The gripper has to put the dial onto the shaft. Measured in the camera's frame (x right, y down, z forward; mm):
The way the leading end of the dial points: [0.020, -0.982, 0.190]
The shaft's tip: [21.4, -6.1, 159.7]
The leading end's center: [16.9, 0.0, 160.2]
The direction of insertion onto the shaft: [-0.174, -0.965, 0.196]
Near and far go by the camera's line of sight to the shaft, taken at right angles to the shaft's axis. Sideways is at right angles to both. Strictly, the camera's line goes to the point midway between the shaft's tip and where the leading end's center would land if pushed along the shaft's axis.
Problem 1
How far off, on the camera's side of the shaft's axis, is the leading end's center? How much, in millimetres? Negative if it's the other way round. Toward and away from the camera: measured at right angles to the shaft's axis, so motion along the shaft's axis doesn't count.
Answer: -0.9
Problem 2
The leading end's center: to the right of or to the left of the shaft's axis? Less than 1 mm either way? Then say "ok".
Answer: Left
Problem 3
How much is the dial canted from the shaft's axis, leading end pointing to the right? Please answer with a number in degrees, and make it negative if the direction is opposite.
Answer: 11
